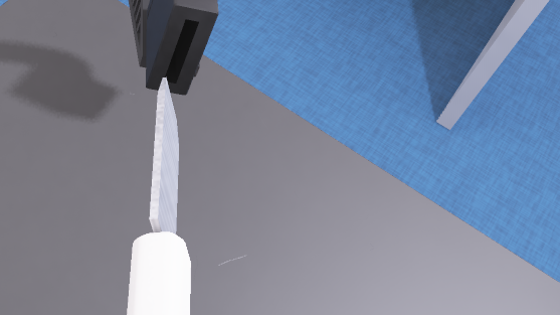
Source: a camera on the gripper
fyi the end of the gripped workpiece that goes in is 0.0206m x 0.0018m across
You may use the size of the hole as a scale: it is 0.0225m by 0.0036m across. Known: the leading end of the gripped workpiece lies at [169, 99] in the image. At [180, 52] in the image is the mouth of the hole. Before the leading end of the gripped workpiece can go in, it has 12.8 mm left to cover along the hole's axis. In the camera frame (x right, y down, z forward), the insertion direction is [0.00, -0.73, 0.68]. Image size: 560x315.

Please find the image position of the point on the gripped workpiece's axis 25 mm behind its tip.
[166, 173]

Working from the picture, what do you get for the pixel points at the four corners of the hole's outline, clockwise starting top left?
[185, 19], [199, 22], [176, 83], [163, 81]

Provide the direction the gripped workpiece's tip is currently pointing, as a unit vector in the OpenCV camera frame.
[0.05, -0.72, 0.69]

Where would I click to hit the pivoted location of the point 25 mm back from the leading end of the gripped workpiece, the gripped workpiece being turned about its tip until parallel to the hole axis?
[171, 174]

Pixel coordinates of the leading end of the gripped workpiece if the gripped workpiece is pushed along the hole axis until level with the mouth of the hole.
[169, 66]

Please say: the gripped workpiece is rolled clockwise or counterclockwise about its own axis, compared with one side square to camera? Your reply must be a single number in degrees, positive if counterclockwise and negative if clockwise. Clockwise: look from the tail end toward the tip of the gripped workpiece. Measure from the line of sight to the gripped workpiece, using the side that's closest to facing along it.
12

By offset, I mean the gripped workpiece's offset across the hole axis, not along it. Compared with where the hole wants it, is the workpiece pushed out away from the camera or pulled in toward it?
Pushed out

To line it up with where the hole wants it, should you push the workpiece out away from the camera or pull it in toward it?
Pull in

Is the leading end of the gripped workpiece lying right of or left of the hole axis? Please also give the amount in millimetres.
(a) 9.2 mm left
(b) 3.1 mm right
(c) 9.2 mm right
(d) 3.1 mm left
d

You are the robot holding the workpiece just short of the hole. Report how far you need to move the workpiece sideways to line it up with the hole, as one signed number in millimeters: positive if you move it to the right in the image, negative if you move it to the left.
+3.1 mm

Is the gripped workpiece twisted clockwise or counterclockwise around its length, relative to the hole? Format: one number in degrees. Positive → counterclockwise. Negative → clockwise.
25

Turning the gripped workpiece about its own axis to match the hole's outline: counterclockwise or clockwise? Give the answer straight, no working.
Clockwise
